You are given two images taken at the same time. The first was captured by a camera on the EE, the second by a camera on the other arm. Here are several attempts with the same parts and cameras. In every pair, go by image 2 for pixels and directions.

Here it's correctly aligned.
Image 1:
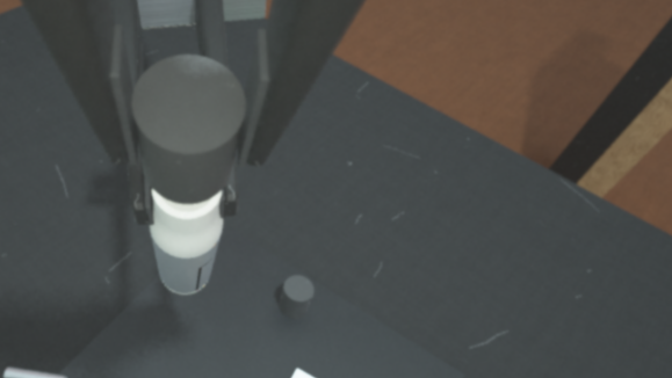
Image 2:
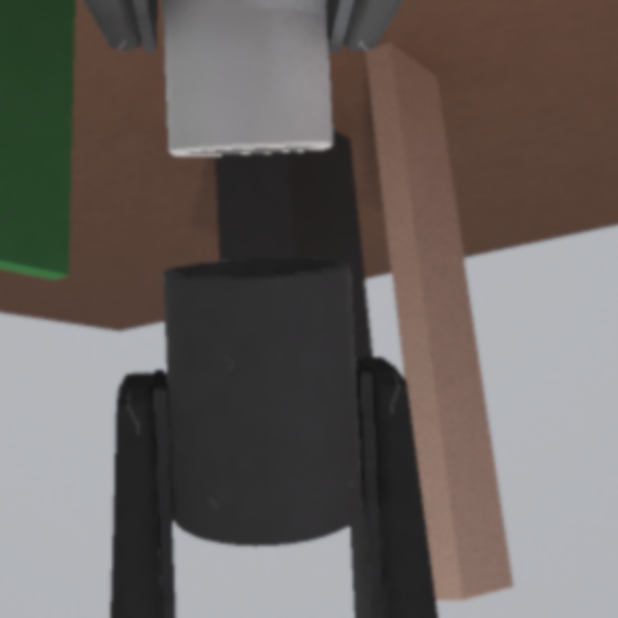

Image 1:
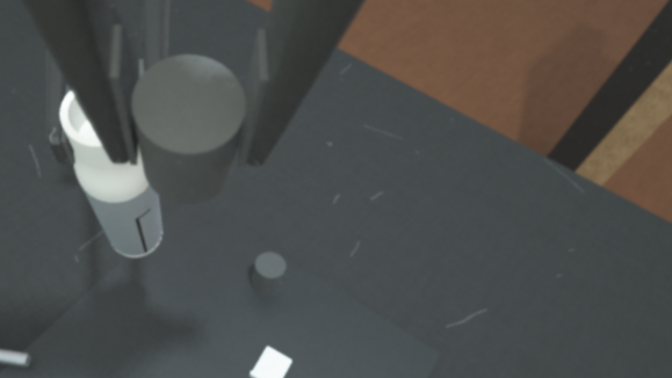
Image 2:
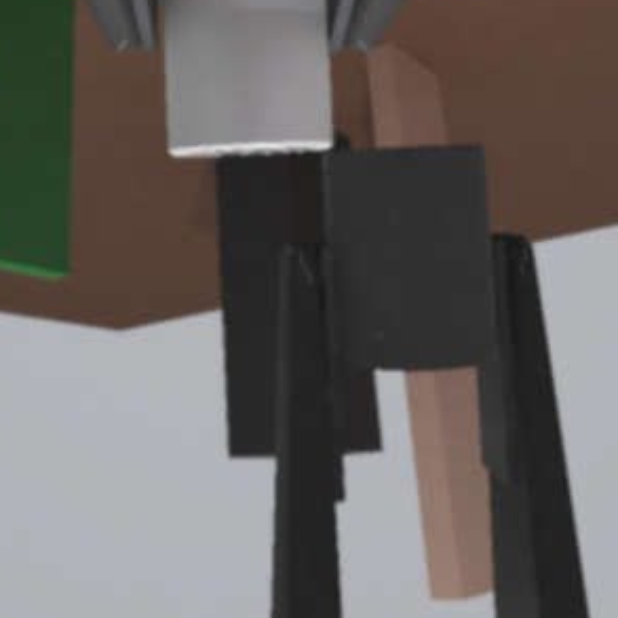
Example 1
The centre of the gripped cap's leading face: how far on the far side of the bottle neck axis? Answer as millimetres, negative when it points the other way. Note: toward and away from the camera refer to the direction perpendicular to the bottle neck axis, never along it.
+21.1
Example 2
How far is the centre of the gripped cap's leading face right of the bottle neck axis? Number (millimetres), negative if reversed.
+21.7
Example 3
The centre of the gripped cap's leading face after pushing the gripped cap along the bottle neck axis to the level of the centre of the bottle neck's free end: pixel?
[402, 148]

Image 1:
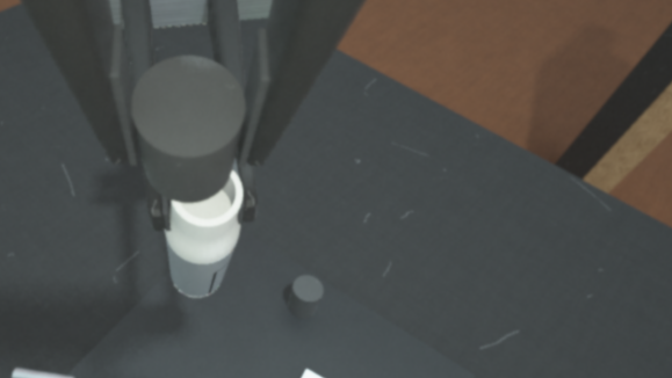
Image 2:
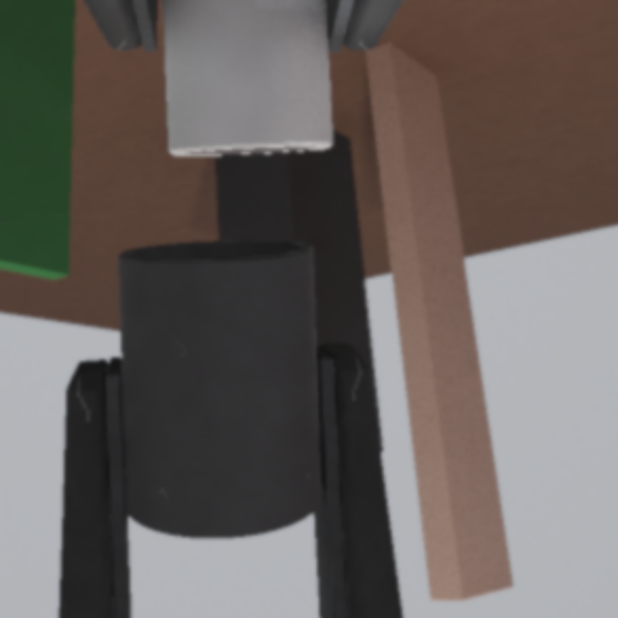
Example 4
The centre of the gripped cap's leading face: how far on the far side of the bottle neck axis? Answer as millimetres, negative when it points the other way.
-4.5
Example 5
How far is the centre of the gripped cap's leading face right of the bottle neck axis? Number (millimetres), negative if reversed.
-5.2
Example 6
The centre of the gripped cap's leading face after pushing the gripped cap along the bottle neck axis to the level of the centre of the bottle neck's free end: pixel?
[211, 151]
